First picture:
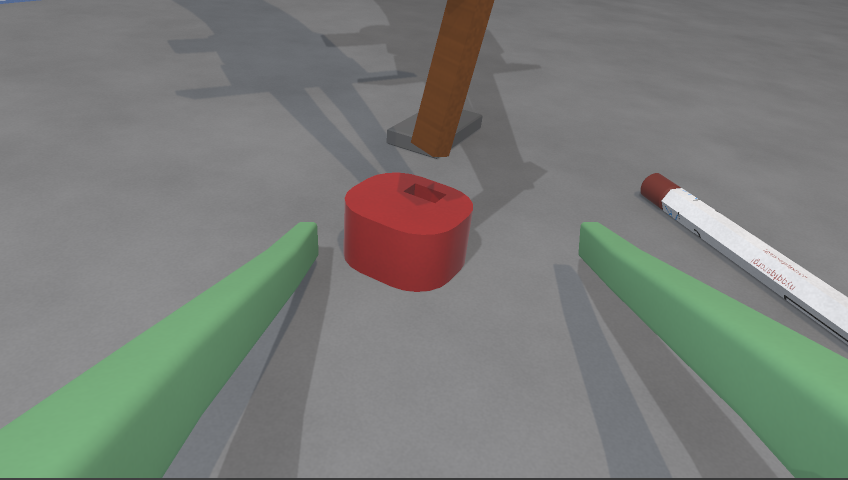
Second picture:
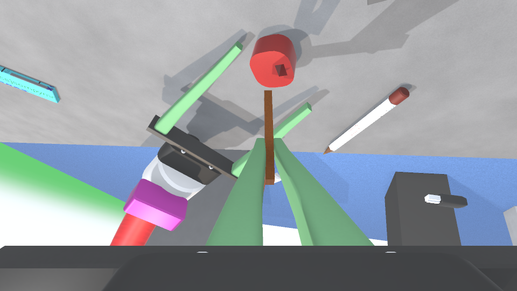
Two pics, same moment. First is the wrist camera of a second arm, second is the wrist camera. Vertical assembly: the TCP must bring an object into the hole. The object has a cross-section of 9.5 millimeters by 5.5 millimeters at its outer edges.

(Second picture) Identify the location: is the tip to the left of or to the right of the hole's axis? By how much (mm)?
5.9 mm left
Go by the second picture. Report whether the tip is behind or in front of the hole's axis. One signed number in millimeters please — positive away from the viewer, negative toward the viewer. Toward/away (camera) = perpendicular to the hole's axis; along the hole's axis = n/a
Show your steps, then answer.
The second picture: tip at (267, 94), hole at (281, 70)
The first picture: tip at (429, 149), hole at (425, 193)
Let g be the gap along the axis, d the offset away from the second picture's camera, and s the offset to the right in the second picture
s ≈ -5.9 mm
In the second picture it looks 18.3 mm out along the axis: 0.68 g + 0.73 d + 0.02 s = 18.3
In the first picture it looks 11.4 mm out along the axis: 0.89 g - 0.38 d + 0.27 s = 11.4
Solving: g = 18.2 mm, d = 8.3 mm
=> 8.3
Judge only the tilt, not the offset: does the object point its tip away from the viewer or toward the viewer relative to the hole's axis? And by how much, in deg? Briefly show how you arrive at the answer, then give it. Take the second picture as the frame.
If it were straight, the object would be seen about 49° from end-on
It's seen about 50° from end-on
Its rear end leans 50 - 49 = 1° away from the viewer, so its tip points toward the viewer
=> 1 degree toward
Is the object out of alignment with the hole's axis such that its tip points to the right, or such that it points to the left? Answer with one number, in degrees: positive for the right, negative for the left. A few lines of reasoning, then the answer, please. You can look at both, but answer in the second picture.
Tip at (267, 94)
50 mm back along its center line: (269, 155)
If it were straight, that would be at (254, 153)
The difference has a component of 15.0 px to the right
At about 1.57 px/mm, that's 15.0 / 1.57 = 9.6 mm
Its rear end leans asin(9.6 / 50) = 11° that way, so its tip points to the left
=> -11
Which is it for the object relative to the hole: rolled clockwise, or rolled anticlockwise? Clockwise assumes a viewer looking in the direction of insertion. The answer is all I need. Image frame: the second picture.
clockwise
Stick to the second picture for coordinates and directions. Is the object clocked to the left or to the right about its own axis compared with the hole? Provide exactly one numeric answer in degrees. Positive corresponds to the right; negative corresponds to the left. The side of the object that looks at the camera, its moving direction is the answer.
21
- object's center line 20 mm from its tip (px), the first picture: (450, 73)
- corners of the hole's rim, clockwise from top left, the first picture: (403, 191), (415, 183), (446, 194), (435, 203)
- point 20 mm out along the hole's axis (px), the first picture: (431, 128)
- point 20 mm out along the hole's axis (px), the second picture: (277, 90)
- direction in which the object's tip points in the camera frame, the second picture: [0.00, -0.88, 0.48]
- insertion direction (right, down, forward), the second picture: [0.19, -0.85, 0.49]
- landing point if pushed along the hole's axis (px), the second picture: (271, 76)
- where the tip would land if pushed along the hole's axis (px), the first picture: (423, 210)
